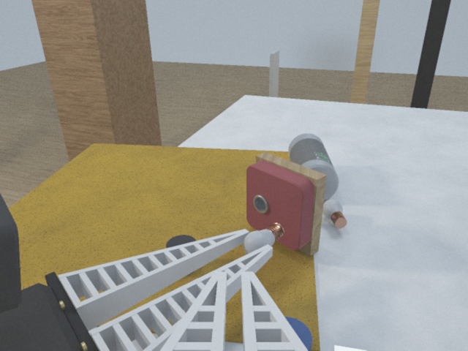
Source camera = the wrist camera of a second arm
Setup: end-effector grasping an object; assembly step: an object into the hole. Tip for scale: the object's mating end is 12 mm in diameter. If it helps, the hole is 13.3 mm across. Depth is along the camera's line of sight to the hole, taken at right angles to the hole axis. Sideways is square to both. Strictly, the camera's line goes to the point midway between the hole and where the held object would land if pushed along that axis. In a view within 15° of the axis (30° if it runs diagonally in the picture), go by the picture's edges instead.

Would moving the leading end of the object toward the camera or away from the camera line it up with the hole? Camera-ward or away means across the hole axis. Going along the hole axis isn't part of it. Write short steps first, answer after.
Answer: Leading end at [278, 229], hole at [260, 204]
Gap along the axis ≈ 18.8 mm
Pushed straight in, it lands at [293, 219]
Its miss has a component of 21.8 px toward the camera
Scale that way ≈ 0.79 px/mm
Offset = 21.8 / 0.79 = 27.6 mm
=> Away
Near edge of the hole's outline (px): [264, 202]
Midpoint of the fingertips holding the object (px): [258, 242]
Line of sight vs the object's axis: 48°
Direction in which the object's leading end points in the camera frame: [0.68, -0.34, 0.65]
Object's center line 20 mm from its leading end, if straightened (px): [259, 240]
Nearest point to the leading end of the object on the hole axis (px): [244, 213]
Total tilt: 4°
